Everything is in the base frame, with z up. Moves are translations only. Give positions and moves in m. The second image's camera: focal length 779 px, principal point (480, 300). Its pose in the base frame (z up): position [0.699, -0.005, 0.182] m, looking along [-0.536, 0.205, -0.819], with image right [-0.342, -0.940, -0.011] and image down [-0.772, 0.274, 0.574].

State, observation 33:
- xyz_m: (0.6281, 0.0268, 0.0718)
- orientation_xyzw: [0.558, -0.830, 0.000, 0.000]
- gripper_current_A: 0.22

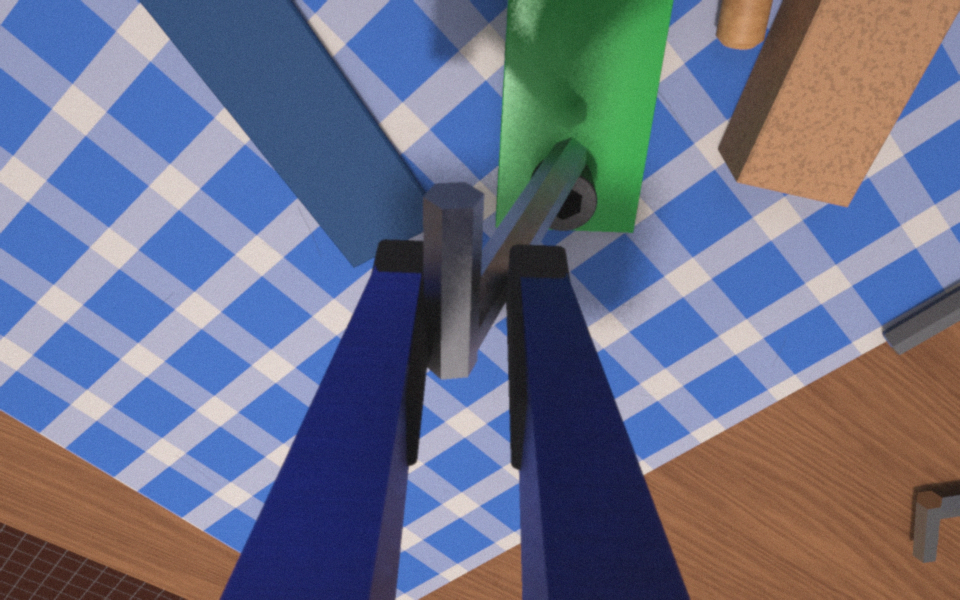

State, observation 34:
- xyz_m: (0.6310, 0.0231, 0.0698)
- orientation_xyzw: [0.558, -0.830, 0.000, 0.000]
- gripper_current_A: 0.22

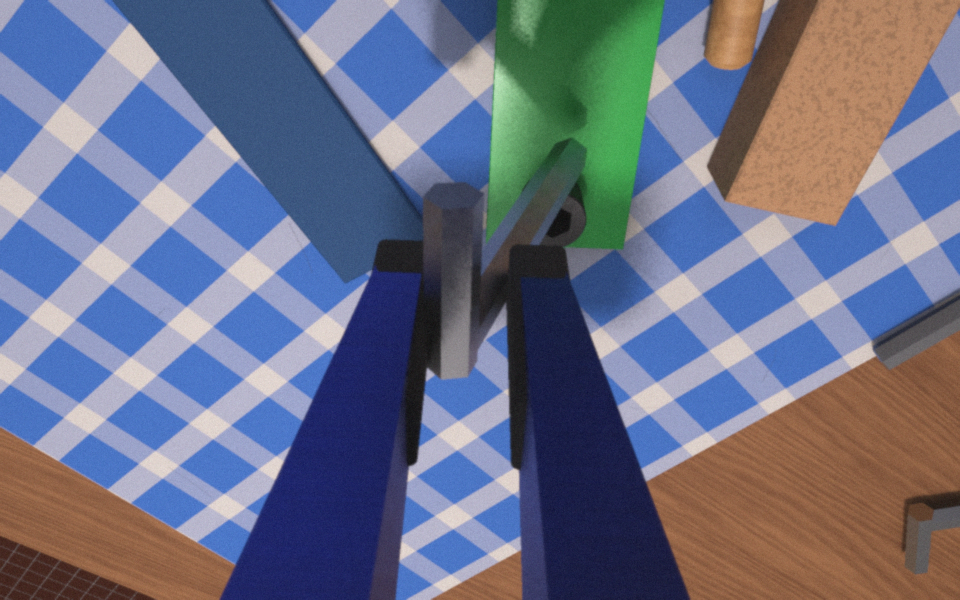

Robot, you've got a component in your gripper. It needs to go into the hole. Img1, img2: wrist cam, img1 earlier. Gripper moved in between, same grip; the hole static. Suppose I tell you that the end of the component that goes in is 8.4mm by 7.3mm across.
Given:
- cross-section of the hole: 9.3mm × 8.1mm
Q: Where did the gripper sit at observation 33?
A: (0.6281, 0.0268, 0.0718)
